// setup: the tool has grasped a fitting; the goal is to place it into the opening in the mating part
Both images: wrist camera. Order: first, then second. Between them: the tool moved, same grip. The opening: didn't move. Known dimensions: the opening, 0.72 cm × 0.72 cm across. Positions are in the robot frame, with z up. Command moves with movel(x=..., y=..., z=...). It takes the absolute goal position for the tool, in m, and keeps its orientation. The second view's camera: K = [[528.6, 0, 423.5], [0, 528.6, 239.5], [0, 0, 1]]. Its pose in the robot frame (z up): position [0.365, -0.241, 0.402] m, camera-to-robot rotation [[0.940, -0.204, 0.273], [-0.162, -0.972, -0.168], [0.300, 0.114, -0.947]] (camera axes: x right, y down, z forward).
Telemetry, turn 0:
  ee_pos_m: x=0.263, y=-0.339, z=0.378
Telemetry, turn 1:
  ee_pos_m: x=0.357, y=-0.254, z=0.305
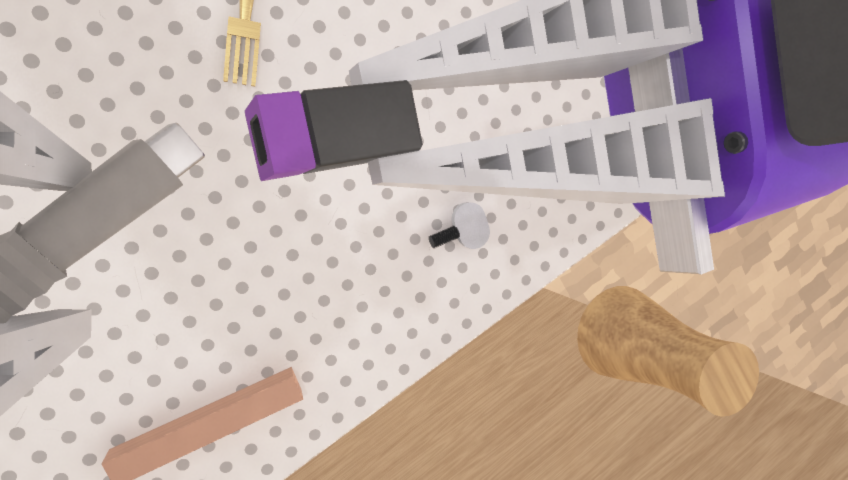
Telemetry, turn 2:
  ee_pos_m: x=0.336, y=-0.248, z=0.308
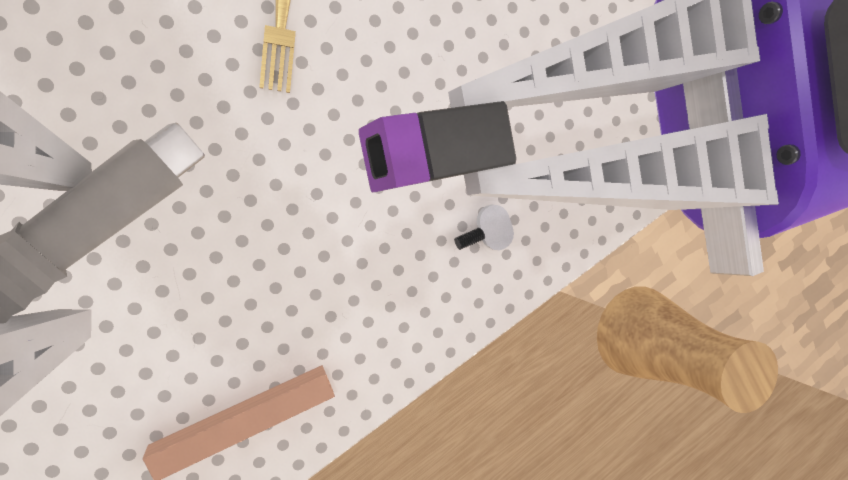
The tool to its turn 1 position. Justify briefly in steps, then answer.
Now at x=0.336, y=-0.248, z=0.308
Move by x=0.021, y=-0.006, z=-0.003
x: 0.336 + 0.021 = 0.357
y: -0.248 - 0.006 = -0.254
z: 0.308 - 0.003 = 0.305
So: movel(x=0.357, y=-0.254, z=0.305)
